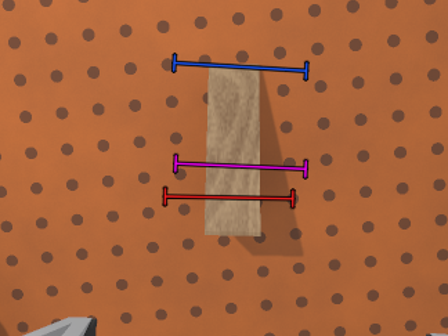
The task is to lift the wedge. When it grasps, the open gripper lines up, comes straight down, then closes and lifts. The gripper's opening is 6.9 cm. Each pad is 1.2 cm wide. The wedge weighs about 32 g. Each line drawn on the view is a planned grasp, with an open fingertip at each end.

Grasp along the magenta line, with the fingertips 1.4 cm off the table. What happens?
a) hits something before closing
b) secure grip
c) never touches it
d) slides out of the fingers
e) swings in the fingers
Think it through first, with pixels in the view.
Open fingertips: (175, 163) and (305, 169)
Way in: clear.
The fingers overlap it by 2.1 cm from their tips.
Width at the pads: 2.6 cm
Once gripped, the pads press on it head-on.
Weight: about 32 g
Center of mass: (232, 164), 0.1 cm horizontally from the middle of where it's gripped
The pads can hold that.
Answer: b
